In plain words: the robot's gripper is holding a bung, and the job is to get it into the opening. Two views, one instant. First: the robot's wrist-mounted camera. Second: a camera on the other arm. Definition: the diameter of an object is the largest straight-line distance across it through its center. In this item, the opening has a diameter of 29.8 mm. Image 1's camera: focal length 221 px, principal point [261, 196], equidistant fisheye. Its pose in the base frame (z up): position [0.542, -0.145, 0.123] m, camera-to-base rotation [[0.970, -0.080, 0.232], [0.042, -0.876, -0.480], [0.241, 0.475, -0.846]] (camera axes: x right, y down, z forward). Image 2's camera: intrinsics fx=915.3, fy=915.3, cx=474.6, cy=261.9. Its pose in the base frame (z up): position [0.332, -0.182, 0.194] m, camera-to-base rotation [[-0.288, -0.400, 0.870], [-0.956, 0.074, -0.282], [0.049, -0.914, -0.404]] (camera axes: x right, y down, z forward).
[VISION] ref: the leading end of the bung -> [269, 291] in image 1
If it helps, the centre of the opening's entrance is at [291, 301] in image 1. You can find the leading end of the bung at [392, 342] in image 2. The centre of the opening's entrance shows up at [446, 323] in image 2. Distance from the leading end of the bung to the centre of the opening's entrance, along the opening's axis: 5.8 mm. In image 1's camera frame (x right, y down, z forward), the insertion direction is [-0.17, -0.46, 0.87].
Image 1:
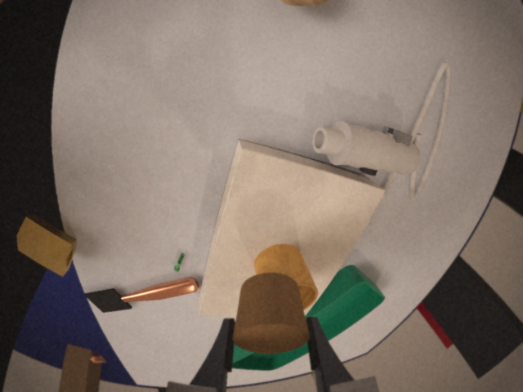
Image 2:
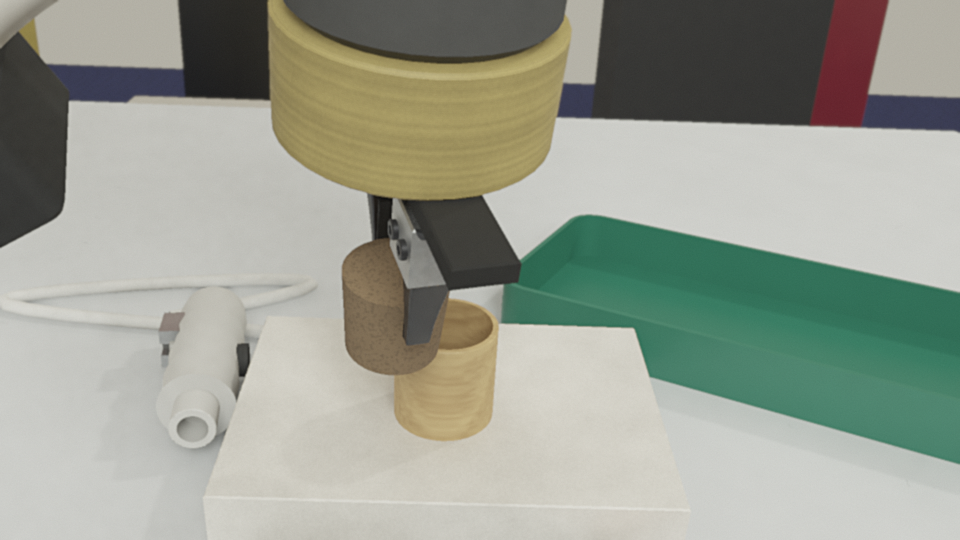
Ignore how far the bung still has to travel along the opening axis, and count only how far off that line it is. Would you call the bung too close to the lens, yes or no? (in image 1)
Yes
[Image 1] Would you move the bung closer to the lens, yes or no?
No
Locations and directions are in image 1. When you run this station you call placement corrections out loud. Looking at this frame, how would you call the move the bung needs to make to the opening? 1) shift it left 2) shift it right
2
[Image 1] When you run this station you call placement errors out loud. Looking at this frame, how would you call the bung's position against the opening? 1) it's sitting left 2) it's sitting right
1
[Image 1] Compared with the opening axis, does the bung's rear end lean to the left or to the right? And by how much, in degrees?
9.6 deg left
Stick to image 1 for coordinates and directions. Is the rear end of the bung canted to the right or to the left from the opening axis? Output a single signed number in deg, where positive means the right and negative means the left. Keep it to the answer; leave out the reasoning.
-9.6
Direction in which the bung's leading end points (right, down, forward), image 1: [0.00, -0.48, 0.88]
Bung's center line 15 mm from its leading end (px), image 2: [395, 303]
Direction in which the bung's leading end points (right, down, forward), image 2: [-0.11, 0.79, 0.60]
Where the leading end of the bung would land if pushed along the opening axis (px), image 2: [392, 358]
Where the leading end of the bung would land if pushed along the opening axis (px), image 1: [267, 282]
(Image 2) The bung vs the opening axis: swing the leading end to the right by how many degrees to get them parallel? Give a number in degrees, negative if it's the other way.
+3.2
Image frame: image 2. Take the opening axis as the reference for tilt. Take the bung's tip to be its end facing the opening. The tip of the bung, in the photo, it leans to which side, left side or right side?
left
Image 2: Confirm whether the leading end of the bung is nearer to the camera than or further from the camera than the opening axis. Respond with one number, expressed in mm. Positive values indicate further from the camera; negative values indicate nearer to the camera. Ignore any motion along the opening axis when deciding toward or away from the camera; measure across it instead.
-20
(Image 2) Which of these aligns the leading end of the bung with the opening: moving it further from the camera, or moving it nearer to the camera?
Further
